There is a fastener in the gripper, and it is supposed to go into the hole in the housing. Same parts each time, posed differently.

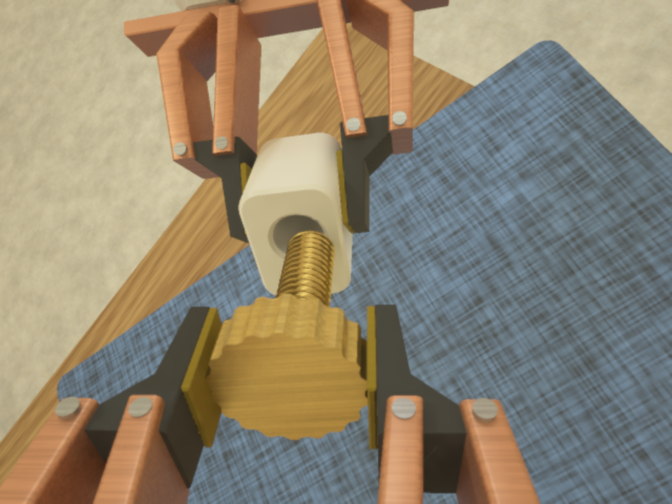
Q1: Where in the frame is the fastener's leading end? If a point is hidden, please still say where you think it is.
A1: x=311, y=249
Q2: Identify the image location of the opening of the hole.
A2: x=298, y=239

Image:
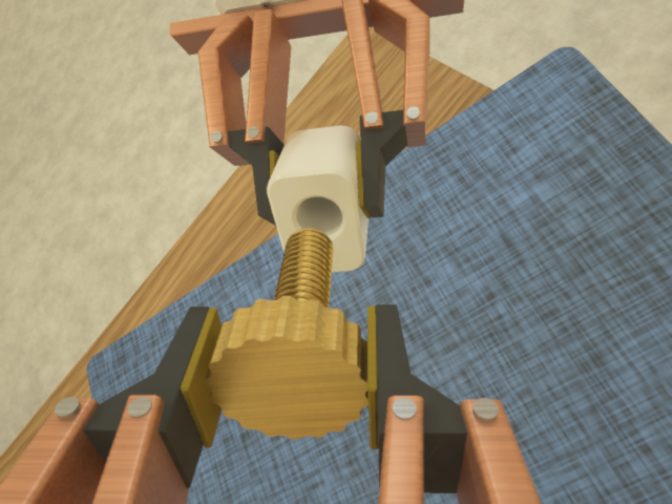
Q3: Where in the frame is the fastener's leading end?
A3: x=309, y=246
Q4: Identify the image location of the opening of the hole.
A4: x=318, y=219
